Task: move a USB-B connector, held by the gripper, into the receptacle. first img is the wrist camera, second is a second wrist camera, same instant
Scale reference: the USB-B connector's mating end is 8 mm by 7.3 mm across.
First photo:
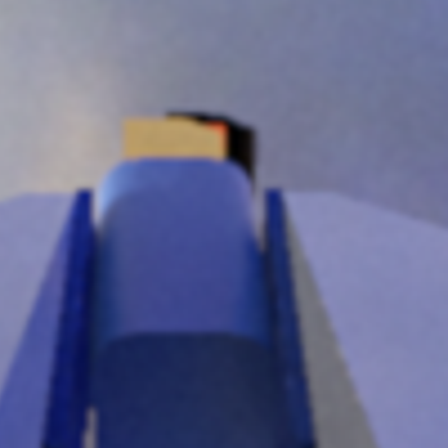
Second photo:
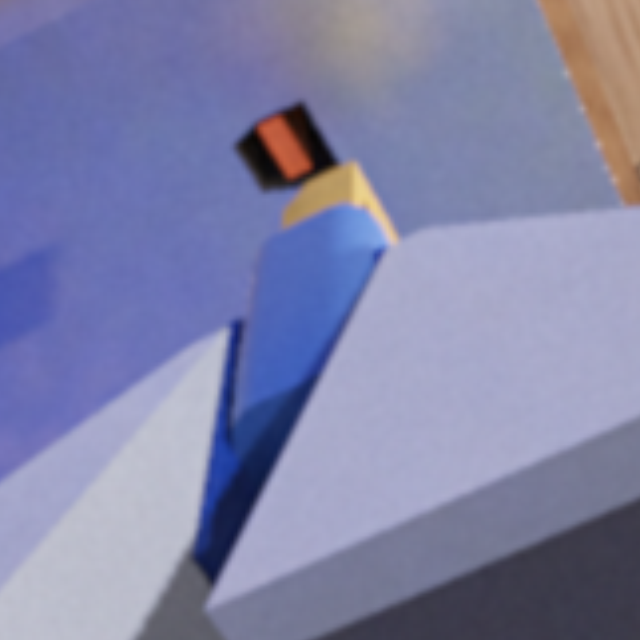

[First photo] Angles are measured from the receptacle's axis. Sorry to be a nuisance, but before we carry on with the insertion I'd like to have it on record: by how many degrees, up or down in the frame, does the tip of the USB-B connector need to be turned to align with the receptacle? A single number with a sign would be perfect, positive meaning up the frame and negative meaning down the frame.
-15.4°
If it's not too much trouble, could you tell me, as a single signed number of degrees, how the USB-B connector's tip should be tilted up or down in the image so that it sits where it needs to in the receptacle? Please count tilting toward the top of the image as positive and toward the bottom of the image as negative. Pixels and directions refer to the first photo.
-15.4°
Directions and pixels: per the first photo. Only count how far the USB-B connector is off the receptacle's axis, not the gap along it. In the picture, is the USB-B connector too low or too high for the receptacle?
It's too high in the picture.
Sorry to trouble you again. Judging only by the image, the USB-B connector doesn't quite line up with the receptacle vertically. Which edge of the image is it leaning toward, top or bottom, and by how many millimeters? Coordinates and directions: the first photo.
Top, 1.0 mm
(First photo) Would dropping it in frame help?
Yes
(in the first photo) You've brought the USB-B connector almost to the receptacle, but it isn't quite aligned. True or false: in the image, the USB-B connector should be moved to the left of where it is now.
False
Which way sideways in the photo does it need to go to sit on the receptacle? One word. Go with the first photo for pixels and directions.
right
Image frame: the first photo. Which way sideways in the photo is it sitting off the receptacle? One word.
left
